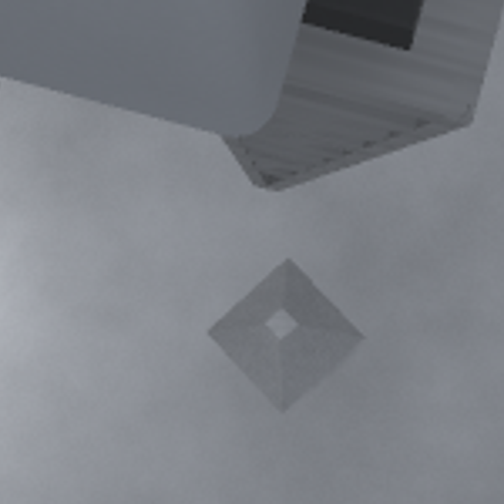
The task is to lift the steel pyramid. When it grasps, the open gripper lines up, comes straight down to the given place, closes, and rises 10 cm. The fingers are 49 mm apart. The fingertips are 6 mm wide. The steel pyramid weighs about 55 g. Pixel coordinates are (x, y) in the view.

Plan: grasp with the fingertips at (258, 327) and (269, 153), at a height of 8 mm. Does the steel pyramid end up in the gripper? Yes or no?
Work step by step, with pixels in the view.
Way in: a finger hits the steel pyramid at (266, 324).
Answer: No
